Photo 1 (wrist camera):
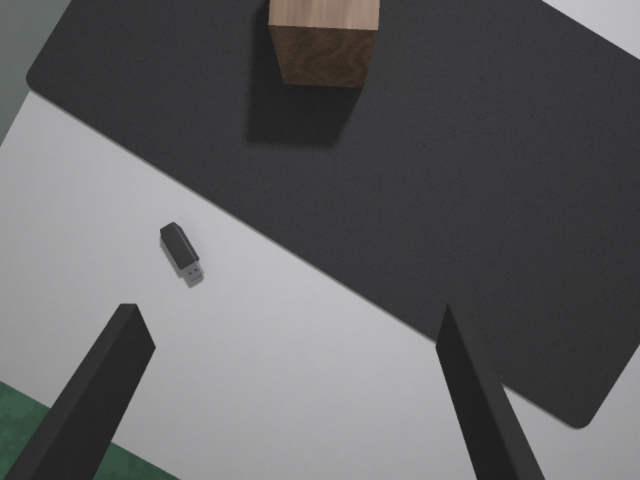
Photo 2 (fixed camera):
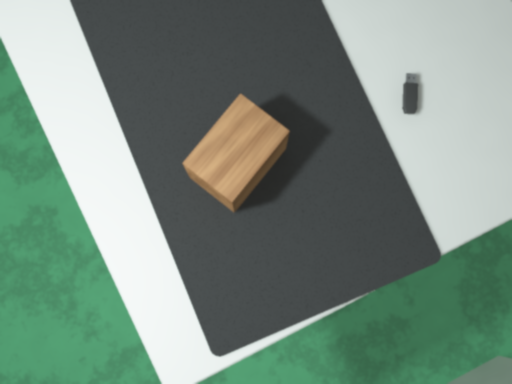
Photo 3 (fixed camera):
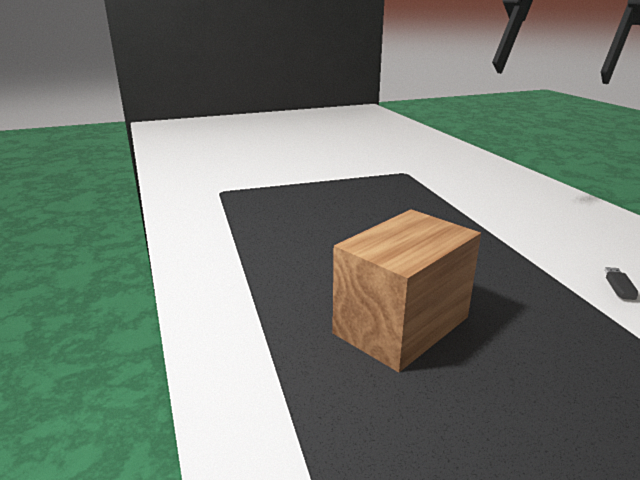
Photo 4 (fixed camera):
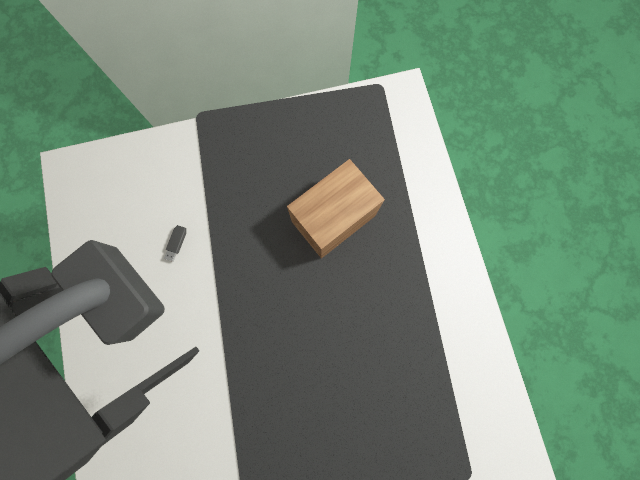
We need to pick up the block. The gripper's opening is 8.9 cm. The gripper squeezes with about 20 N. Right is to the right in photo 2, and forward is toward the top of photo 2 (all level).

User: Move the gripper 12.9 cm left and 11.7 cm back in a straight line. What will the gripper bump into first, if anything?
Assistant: Nothing
